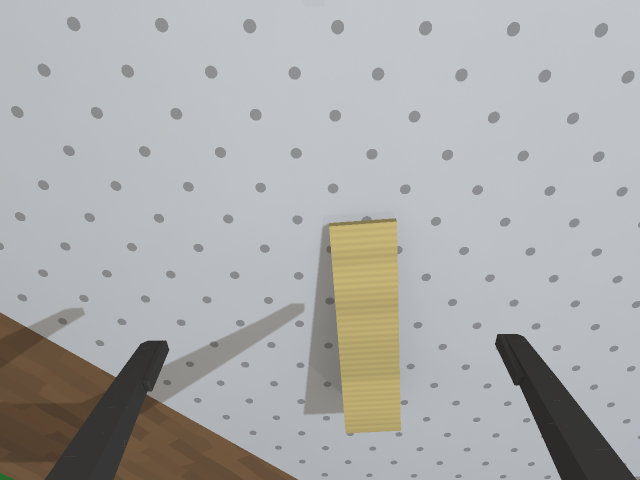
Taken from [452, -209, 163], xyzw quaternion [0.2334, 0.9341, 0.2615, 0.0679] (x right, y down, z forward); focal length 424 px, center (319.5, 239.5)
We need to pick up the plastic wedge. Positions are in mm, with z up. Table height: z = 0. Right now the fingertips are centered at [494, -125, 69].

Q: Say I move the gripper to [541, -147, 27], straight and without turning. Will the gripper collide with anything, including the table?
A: No.
